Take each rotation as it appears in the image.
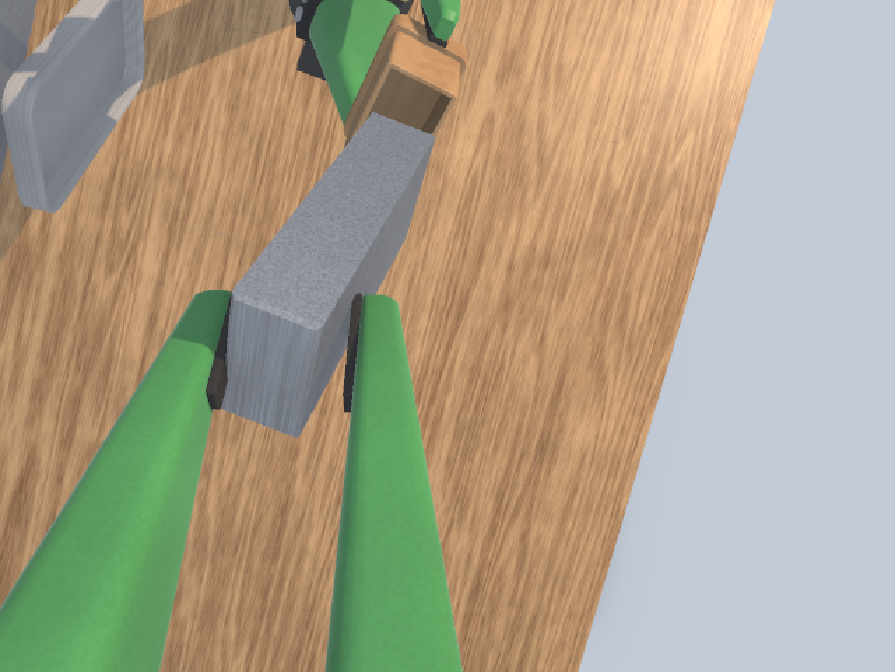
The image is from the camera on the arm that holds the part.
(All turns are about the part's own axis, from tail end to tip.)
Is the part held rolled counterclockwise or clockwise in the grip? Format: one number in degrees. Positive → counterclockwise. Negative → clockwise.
-12.5
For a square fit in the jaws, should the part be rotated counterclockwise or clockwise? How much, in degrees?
12.5° counterclockwise
